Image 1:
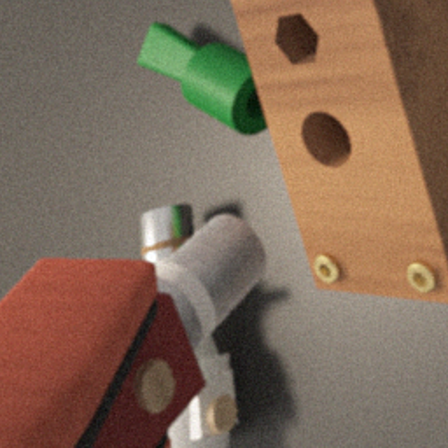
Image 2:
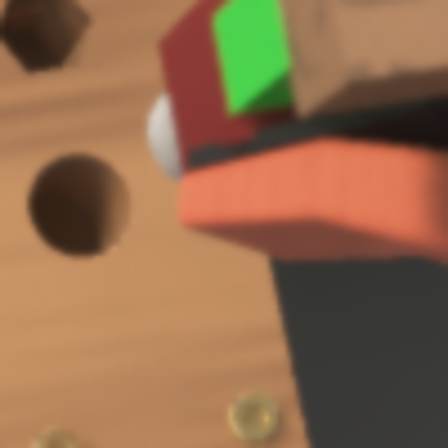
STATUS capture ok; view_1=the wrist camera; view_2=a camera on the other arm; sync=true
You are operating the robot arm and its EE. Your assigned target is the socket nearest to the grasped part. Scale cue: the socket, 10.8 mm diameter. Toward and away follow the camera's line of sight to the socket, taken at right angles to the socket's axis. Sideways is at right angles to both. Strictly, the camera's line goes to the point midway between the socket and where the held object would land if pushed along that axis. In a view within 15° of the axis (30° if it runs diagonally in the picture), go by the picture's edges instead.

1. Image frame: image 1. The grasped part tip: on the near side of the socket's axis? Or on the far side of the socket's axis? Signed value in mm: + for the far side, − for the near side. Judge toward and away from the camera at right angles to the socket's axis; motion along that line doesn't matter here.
-3.7

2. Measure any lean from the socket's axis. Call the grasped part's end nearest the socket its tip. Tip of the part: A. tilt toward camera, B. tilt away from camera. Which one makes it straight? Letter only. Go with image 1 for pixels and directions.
B

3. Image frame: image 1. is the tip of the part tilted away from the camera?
no

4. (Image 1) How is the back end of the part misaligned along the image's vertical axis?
Tilted down

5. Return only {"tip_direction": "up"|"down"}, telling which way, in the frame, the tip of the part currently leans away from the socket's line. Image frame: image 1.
{"tip_direction": "up"}

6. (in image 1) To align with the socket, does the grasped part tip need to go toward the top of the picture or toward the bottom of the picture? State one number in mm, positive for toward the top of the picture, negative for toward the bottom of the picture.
+3.8

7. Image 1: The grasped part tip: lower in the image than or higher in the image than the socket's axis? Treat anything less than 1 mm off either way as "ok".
Lower
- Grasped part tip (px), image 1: (238, 246)
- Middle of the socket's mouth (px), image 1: (325, 140)
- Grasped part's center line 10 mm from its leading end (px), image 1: (184, 299)
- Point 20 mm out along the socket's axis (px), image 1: (250, 201)
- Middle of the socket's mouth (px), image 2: (81, 205)
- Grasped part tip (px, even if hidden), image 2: (203, 134)
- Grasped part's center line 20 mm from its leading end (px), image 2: (263, 84)
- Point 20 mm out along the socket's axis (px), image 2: (126, 151)
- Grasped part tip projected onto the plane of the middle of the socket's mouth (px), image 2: (131, 212)
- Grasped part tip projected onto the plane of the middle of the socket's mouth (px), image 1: (350, 147)

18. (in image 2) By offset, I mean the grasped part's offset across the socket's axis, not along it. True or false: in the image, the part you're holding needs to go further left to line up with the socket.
True

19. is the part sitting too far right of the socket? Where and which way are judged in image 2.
yes
